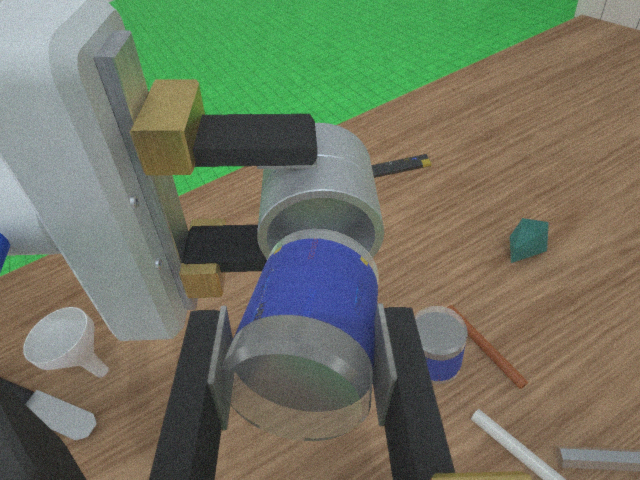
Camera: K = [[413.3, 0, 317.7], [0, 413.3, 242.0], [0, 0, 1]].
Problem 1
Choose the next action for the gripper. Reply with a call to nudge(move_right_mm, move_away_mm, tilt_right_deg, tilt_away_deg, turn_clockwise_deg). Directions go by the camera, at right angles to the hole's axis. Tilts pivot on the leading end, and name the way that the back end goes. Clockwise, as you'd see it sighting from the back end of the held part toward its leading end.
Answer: nudge(0.0, 7.6, 10, 12, 0)
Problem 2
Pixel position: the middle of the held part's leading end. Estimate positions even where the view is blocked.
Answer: (322, 272)
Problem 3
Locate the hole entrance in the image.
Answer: (321, 239)
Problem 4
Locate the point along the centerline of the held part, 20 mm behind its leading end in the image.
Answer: (312, 314)
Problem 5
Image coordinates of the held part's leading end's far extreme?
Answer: (322, 308)
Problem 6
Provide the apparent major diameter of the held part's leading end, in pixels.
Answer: 99 px
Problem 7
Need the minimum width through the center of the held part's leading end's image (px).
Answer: 77 px
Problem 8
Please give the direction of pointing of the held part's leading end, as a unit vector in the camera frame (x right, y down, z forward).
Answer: [0.16, -0.56, 0.81]
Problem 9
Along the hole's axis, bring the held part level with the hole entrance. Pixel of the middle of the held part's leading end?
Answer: (320, 225)
